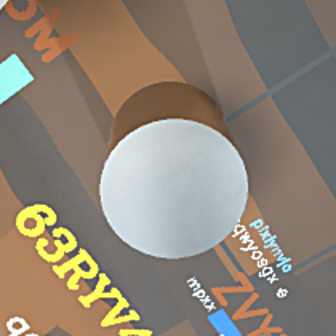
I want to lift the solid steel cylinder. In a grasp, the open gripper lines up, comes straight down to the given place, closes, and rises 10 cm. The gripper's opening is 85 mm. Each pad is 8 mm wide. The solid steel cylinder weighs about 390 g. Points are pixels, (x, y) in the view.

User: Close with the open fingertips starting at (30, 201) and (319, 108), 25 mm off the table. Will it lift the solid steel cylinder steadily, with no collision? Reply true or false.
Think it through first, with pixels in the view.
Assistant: Way in: clear.
The fingers overlap it by 19 mm from their tips.
Width at the pads: 37 mm
Once gripped, the pads press on it head-on.
Weight: about 390 g
Center of mass: (171, 164), 4 mm horizontally from the middle of where it's gripped
The pads can hold that.
Answer: true
